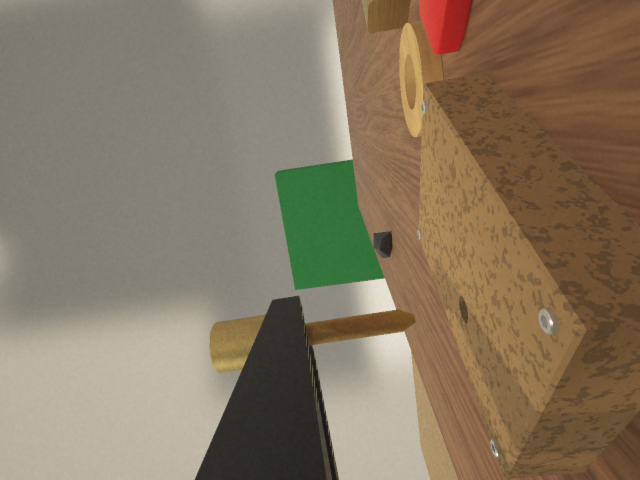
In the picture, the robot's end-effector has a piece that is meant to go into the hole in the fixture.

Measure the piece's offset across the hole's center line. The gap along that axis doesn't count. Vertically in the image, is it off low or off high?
Low
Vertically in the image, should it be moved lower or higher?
Higher
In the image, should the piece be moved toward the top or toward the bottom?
Top
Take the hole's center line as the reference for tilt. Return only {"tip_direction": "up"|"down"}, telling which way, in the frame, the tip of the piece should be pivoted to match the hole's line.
{"tip_direction": "down"}
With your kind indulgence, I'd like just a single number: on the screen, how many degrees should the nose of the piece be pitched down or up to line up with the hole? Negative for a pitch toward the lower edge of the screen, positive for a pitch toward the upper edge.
-2°
